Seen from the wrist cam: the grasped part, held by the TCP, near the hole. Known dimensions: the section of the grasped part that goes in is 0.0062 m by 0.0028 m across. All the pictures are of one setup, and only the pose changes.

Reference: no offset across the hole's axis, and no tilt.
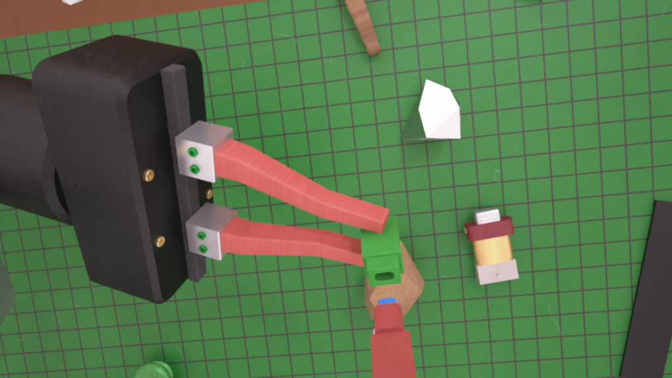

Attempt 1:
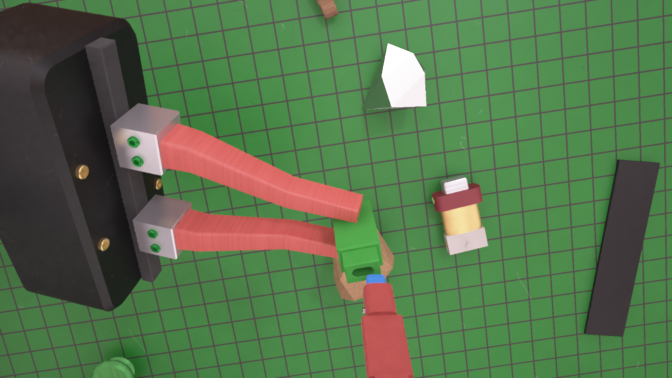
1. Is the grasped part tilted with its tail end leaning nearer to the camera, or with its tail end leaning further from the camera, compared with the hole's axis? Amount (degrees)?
further, 5 deg
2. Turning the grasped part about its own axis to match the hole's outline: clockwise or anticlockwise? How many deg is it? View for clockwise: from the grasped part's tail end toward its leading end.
anticlockwise, 11 deg
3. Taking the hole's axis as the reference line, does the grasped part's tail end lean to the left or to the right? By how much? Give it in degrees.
left, 3 deg
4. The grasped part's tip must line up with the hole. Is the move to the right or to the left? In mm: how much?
left, 3.5 mm

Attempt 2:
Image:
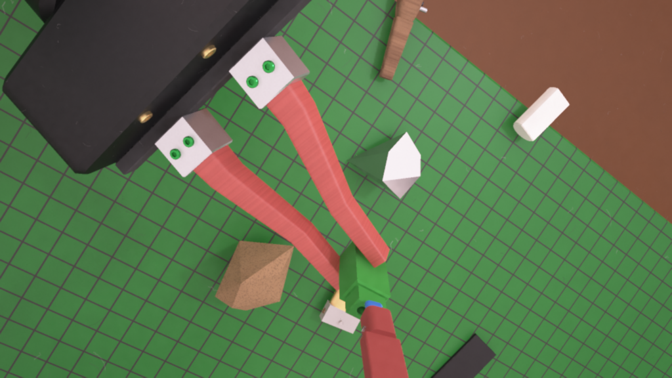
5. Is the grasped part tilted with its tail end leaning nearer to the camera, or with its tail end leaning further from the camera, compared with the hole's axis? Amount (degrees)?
nearer, 2 deg
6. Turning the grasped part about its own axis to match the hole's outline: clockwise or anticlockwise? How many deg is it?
clockwise, 13 deg
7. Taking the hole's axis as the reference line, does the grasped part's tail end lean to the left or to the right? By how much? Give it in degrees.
right, 3 deg
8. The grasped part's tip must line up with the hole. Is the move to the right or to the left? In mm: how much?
left, 2.7 mm

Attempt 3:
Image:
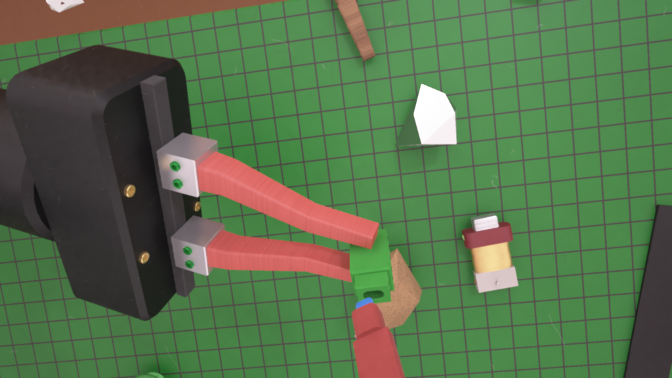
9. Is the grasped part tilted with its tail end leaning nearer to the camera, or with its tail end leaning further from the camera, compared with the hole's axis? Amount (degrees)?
0 deg
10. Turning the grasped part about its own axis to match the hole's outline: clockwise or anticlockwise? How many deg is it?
clockwise, 17 deg
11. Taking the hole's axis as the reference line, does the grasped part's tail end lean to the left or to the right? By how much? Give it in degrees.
right, 8 deg
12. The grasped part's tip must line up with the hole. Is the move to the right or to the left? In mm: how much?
right, 3.2 mm

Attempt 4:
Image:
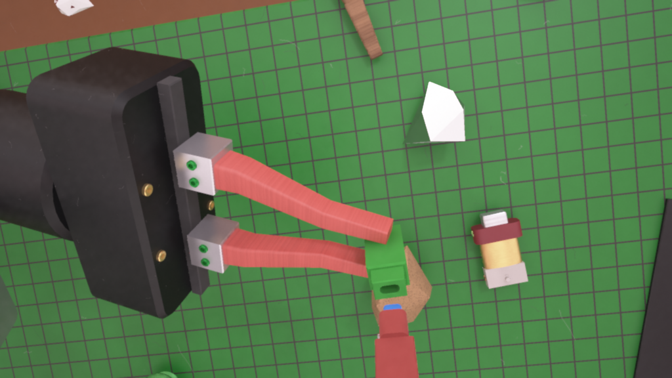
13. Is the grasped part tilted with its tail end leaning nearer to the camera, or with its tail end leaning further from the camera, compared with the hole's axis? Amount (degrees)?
nearer, 3 deg
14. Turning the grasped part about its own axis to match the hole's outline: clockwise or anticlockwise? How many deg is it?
anticlockwise, 2 deg
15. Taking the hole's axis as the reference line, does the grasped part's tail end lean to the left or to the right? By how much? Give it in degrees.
left, 2 deg
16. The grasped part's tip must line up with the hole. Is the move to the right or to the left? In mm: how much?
left, 0.2 mm

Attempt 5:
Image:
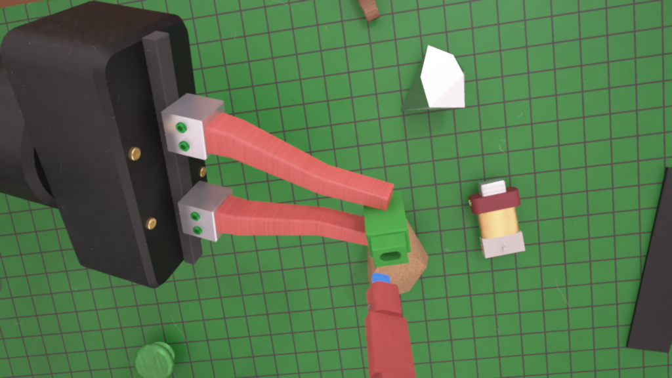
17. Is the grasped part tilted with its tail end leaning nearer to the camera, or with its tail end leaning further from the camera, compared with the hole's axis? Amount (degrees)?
further, 7 deg
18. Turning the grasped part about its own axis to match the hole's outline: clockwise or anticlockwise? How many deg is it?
anticlockwise, 30 deg
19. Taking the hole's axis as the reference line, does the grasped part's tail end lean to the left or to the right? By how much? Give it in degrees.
right, 1 deg
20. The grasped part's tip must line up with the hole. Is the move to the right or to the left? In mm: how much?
right, 4.0 mm
